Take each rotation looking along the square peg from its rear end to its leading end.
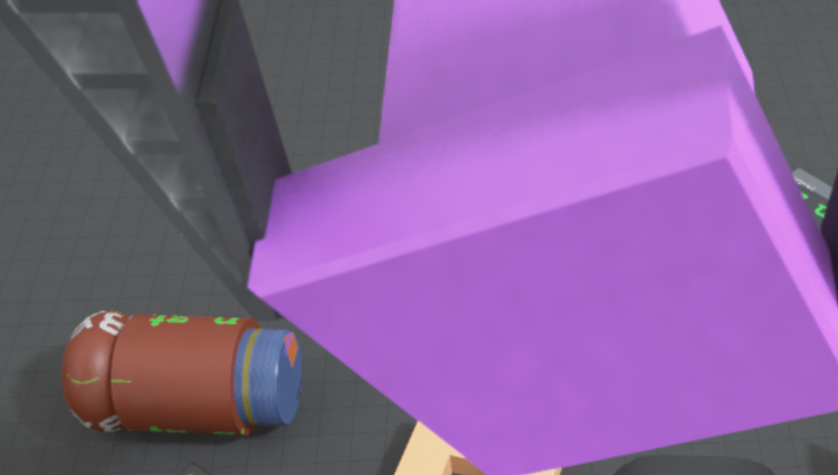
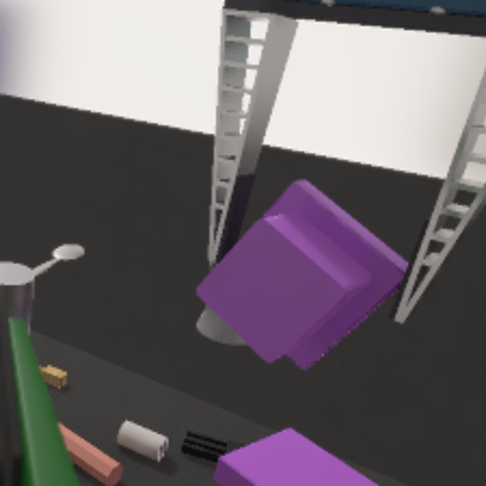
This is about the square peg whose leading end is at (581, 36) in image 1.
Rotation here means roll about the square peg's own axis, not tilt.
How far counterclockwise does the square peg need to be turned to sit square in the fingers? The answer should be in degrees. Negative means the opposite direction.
-26
